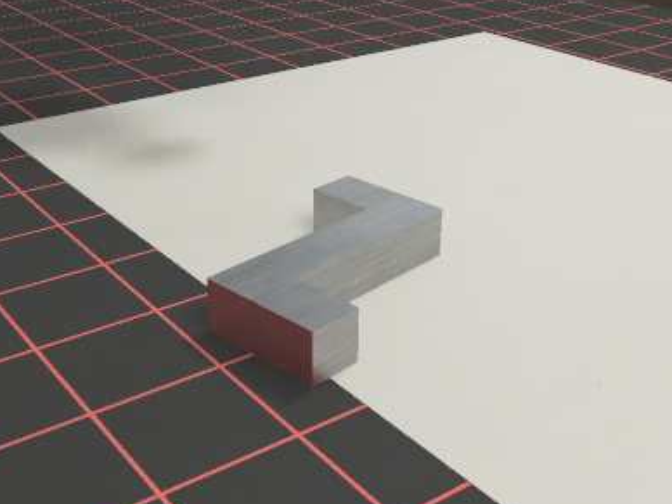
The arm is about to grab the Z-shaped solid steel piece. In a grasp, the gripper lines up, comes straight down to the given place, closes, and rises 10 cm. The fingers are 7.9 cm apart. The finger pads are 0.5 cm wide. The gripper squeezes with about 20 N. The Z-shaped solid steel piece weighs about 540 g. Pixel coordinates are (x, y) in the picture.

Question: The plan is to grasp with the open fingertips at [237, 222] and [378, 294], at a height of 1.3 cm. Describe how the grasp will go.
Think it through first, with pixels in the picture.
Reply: Way in: clear.
The fingers overlap it by 0.8 cm from their tips.
Width at the pads: 2.0 cm
Once gripped, the pads press on it head-on.
Weight: about 540 g
Center of mass: [333, 265], 0.6 cm horizontally from the middle of where it's gripped
The pads can hold that.
Answer: It's held firmly, and lifts cleanly.
